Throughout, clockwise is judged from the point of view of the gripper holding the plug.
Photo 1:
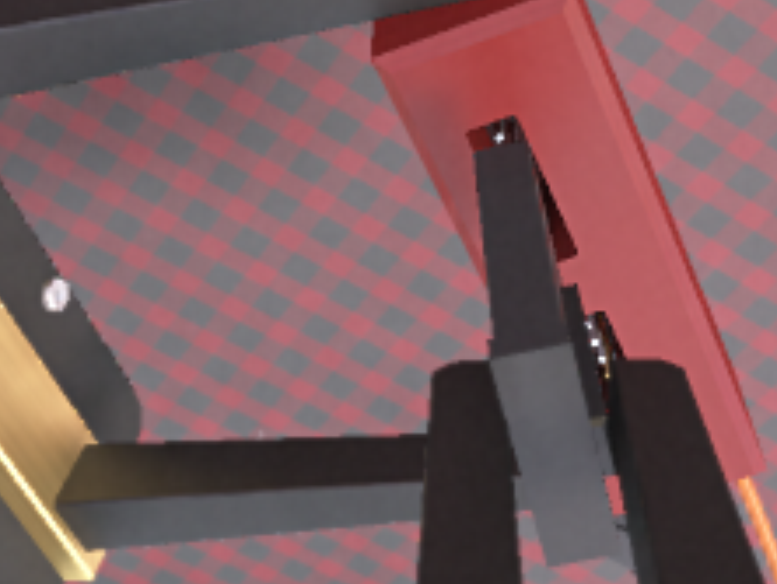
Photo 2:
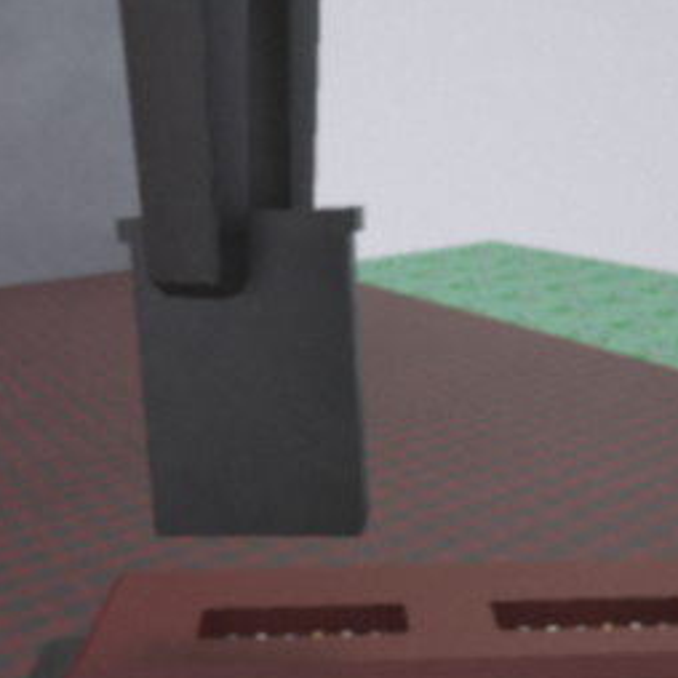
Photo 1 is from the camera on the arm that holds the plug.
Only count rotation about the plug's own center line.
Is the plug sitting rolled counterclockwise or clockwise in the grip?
Counterclockwise
